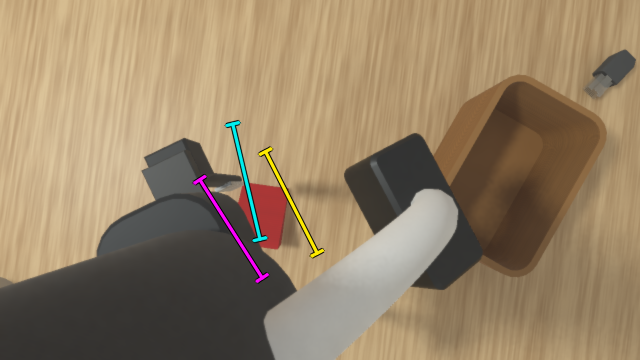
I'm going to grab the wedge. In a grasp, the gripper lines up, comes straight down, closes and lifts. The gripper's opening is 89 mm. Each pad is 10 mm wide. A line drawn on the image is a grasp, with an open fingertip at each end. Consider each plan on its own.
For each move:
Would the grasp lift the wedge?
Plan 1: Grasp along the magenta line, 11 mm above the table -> No
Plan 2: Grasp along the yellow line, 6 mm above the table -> No
